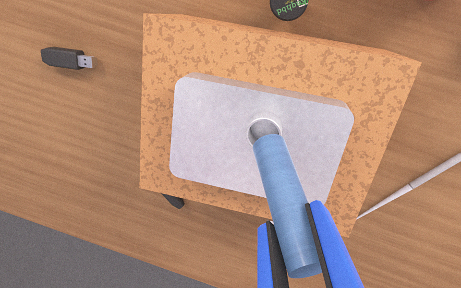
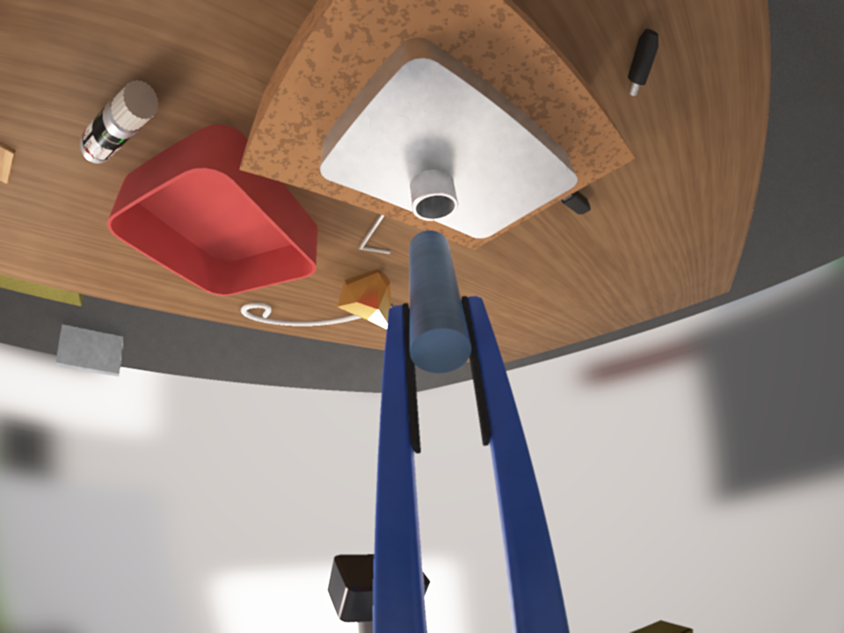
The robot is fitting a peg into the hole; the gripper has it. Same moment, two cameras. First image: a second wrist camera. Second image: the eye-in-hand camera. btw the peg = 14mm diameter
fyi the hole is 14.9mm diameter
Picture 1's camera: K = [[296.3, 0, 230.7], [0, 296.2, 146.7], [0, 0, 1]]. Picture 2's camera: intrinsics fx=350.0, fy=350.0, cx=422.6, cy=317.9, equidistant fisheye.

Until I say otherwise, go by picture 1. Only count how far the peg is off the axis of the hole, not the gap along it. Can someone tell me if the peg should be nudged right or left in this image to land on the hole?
It should be nudged left.

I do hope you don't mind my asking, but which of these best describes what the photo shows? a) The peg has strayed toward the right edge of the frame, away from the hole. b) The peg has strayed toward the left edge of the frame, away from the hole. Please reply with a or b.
a

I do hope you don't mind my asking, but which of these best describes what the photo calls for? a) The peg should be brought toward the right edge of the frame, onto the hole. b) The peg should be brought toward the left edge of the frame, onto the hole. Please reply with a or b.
b

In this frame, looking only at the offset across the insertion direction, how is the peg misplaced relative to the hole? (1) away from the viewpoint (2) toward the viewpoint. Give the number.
2

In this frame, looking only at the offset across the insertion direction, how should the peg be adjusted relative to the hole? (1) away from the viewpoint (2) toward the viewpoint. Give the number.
1

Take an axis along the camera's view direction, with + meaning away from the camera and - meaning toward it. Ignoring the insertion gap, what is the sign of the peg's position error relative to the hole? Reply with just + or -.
-

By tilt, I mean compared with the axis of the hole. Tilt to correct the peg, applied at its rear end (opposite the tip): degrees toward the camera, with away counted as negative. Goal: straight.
25°

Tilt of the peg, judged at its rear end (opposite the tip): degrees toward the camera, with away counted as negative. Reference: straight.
-25°

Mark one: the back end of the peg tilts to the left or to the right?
right

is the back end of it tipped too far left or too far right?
right

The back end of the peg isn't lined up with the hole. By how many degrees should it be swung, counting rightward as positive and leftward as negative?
-22°
